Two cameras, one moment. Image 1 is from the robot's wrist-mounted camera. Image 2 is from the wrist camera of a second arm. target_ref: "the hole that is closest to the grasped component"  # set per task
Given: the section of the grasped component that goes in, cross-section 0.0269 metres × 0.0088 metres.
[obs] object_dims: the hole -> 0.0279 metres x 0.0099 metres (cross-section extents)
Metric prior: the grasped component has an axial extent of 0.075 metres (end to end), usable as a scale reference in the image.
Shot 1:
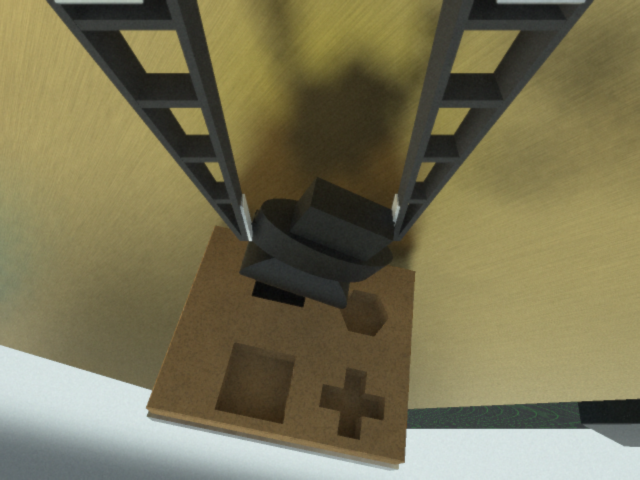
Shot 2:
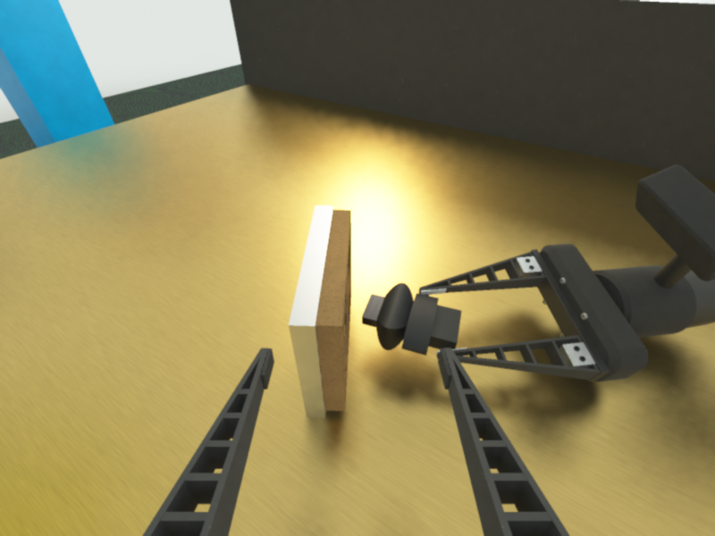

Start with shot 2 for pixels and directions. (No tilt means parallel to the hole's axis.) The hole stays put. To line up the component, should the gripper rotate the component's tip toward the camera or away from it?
Rotate the tip 12° toward the camera.
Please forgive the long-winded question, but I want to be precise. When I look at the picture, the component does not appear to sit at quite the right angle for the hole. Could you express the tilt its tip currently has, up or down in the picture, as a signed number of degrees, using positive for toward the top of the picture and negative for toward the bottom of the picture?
+12°
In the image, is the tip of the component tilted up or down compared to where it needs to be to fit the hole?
up
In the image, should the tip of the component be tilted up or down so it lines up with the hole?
down
